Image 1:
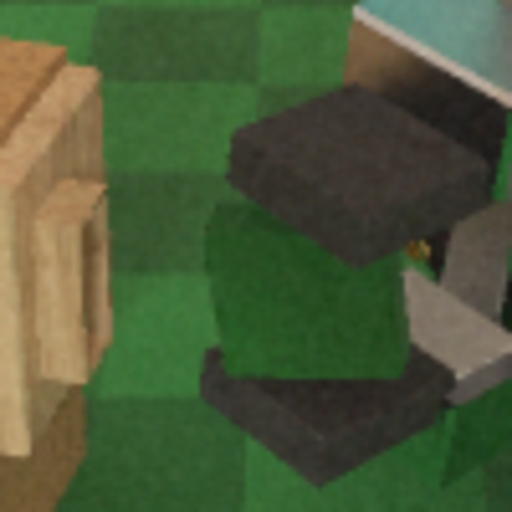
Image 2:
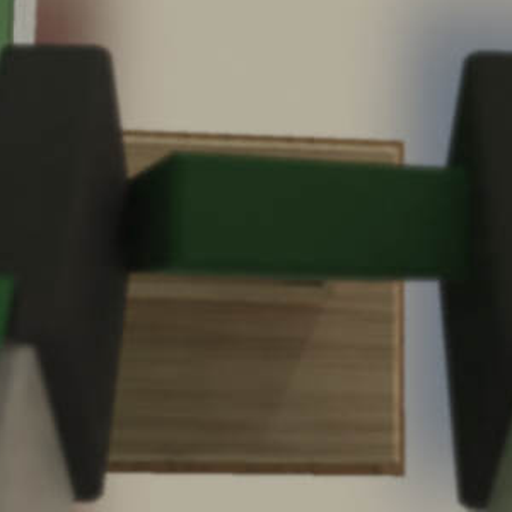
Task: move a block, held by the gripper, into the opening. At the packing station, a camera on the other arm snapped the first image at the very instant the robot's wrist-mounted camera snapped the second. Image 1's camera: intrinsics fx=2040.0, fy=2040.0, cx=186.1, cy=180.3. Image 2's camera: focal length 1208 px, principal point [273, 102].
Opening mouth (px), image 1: [96, 285]
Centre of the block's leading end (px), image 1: [219, 290]
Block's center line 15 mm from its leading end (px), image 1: [324, 290]
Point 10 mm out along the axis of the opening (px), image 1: [163, 296]
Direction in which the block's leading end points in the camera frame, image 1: [-0.95, 0.01, 0.30]
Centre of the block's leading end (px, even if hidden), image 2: [248, 232]
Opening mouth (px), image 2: [214, 241]
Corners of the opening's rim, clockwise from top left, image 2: [104, 194], [324, 202], [323, 287], [100, 281]
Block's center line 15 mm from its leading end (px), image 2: [291, 223]
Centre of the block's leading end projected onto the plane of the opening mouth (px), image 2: [233, 248]
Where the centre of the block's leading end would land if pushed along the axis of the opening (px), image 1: [97, 270]
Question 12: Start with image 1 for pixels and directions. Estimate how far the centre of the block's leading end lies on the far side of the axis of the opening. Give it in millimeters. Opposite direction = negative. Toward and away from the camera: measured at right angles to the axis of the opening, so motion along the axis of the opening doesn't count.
-1
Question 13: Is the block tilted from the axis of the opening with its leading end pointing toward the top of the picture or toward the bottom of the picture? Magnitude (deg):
9° down
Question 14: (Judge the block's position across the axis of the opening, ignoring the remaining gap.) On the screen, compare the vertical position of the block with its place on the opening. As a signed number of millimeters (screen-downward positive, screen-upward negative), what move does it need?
+2 mm
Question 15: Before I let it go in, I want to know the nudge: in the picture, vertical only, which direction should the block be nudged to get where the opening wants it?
Down
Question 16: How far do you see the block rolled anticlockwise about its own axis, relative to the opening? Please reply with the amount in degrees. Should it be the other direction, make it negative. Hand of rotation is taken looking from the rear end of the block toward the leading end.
0
